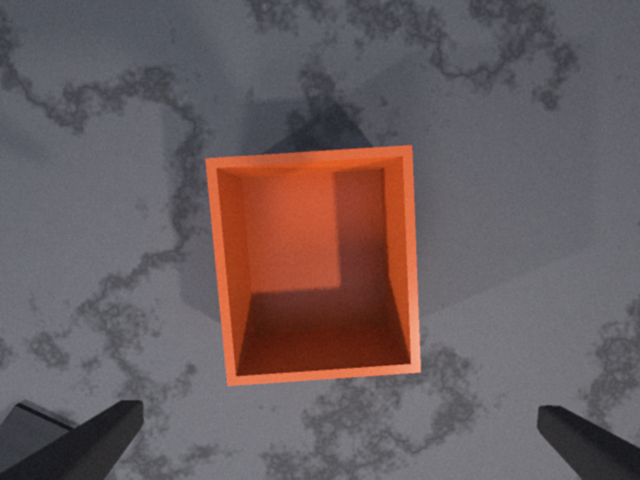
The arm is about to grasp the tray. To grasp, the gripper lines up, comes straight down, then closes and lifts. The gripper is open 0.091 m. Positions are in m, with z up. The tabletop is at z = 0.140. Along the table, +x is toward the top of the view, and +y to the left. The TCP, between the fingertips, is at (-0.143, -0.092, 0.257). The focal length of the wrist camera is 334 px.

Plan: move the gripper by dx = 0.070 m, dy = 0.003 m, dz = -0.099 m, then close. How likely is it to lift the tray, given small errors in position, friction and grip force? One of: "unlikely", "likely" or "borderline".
unlikely

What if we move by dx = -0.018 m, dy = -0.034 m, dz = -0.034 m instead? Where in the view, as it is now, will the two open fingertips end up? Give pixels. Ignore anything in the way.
(300, 400) and (568, 403)

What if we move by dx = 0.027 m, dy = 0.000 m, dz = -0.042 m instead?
(201, 264) and (463, 269)

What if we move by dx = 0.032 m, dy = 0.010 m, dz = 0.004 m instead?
(76, 278) and (514, 286)
